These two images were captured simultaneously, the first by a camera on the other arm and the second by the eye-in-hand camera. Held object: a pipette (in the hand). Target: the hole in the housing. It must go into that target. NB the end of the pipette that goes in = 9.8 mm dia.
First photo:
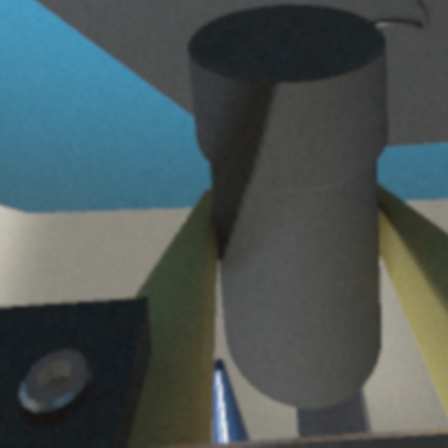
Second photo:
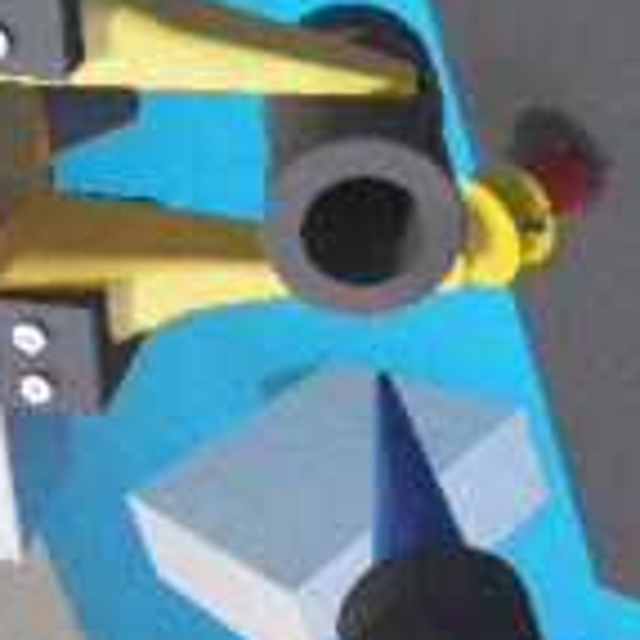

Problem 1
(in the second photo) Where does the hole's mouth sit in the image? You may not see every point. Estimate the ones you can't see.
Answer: (364, 232)
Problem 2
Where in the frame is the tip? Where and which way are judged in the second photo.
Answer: (382, 378)
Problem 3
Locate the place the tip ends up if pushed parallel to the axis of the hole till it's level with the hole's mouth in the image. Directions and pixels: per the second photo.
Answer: (377, 330)
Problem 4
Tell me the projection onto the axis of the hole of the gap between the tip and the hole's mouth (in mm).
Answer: 8.9 mm
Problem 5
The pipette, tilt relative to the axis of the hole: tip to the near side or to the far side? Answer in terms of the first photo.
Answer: near side
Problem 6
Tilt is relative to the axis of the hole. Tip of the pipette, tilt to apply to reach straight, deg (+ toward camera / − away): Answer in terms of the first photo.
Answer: -4°
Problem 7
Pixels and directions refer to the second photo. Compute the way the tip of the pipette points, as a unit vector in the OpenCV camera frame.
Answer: [-0.09, -0.37, 0.93]
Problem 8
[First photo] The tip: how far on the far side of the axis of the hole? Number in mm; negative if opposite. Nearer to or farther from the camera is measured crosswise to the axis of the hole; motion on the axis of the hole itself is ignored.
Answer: 2.1
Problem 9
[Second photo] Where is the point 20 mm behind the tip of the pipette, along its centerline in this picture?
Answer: (410, 510)
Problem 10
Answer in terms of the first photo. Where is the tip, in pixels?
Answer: (219, 365)
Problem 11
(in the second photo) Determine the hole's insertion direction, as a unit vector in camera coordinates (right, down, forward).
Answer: [-0.02, -0.40, 0.91]
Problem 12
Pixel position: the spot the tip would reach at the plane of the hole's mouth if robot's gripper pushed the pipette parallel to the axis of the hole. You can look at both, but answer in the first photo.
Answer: (214, 317)
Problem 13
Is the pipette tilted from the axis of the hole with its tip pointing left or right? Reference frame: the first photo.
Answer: left
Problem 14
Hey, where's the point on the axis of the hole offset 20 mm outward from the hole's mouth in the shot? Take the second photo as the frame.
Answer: (373, 338)
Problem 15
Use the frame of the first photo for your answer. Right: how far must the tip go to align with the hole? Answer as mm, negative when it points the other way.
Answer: 13.3
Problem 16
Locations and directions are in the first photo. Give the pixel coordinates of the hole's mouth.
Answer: (301, 322)
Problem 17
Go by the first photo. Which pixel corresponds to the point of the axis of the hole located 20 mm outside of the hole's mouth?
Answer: (308, 430)
